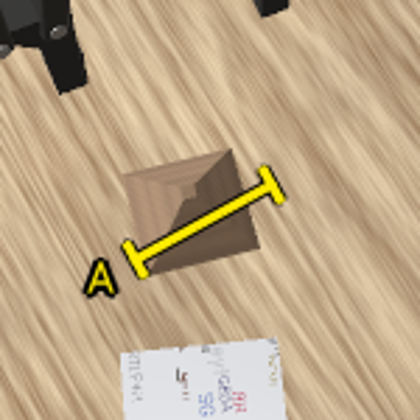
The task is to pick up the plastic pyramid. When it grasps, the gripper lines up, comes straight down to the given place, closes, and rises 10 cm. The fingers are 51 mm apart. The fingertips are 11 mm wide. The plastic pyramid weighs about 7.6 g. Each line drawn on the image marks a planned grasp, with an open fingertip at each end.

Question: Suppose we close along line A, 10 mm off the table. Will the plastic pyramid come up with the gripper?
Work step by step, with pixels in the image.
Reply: Open fingertips: (135, 259) and (271, 184)
Way in: clear.
The fingers overlap it by 5 mm from their tips.
They meet a corner or a slope.
That's too steep for friction to hold.
Answer: No
